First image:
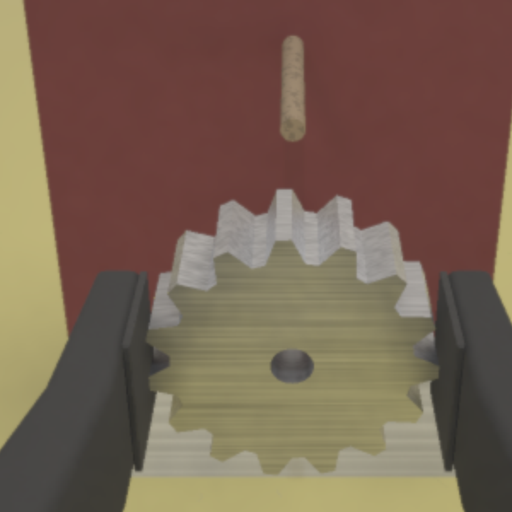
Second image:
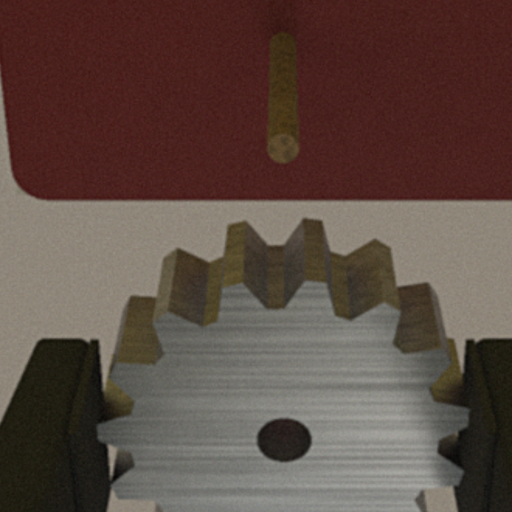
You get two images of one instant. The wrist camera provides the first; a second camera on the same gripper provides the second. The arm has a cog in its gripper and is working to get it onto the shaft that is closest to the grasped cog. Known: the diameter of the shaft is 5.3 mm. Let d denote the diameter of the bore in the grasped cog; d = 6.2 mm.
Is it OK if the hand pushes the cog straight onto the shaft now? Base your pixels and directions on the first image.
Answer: Yes. It's lined up and straight, so guide it straight on.
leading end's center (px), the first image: (292, 308)
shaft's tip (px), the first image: (292, 129)
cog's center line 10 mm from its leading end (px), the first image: (292, 348)
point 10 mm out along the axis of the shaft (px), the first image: (292, 150)
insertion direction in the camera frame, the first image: [0.00, -0.47, 0.88]
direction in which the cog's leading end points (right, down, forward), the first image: [0.00, -0.47, 0.88]
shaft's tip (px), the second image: (283, 148)
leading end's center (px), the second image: (284, 368)
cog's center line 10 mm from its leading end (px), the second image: (284, 418)
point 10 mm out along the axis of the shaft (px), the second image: (283, 174)
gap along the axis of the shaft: 64.7 mm
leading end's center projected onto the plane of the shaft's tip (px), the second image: (283, 148)
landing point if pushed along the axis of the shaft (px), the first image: (292, 130)
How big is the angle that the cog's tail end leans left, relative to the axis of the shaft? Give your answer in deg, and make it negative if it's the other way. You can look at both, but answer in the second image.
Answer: 0
